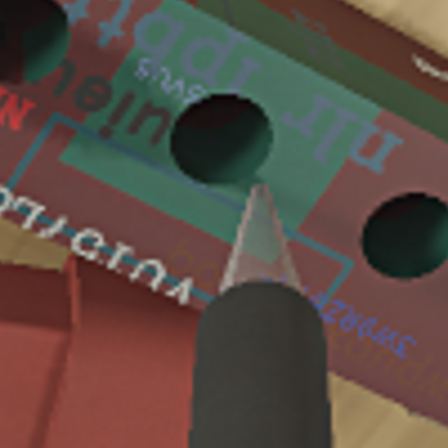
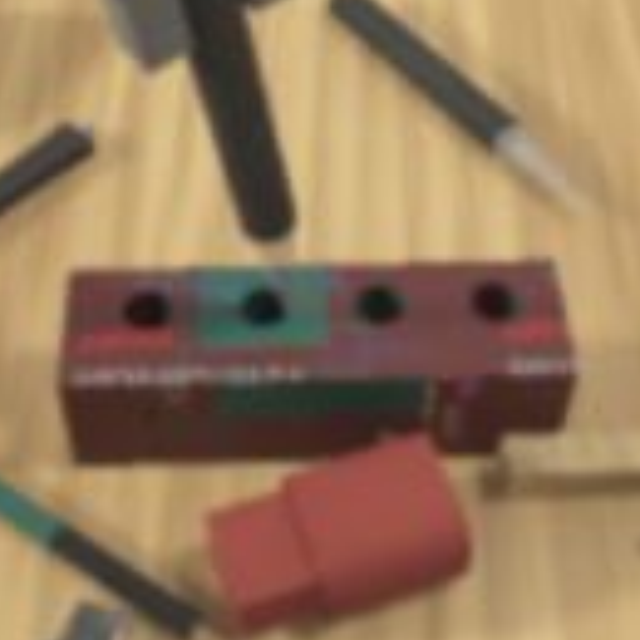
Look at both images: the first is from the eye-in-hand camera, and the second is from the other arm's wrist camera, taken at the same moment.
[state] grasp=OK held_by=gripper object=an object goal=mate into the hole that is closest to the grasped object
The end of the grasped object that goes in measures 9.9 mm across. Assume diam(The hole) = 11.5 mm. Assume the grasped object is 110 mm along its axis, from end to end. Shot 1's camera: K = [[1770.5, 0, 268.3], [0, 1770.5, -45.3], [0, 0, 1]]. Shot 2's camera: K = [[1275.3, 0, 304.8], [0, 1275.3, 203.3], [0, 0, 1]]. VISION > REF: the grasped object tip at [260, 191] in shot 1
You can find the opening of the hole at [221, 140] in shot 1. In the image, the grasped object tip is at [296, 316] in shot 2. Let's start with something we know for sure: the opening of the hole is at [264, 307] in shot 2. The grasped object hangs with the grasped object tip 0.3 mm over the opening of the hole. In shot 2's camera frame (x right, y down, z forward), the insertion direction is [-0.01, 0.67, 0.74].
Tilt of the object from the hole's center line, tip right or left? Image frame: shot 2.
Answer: right

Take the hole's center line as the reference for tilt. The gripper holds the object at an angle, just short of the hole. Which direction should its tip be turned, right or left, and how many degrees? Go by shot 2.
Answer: Left, 10 degrees

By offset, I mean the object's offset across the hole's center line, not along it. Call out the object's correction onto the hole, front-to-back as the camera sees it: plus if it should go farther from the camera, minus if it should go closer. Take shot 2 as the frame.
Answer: +3 mm

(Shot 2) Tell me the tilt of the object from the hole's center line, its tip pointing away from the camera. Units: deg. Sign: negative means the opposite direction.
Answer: 0
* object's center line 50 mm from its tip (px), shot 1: [260, 436]
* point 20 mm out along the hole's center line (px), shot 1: [246, 232]
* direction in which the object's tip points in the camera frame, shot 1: [-0.01, -0.29, 0.96]
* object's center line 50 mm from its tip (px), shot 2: [253, 164]
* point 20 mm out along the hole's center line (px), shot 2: [262, 249]
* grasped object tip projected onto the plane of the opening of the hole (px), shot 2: [296, 317]
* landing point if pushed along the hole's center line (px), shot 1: [260, 189]

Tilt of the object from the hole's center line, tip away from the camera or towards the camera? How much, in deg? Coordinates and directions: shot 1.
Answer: away, 7°

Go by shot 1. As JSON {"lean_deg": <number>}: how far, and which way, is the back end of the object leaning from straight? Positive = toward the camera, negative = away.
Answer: {"lean_deg": 7}
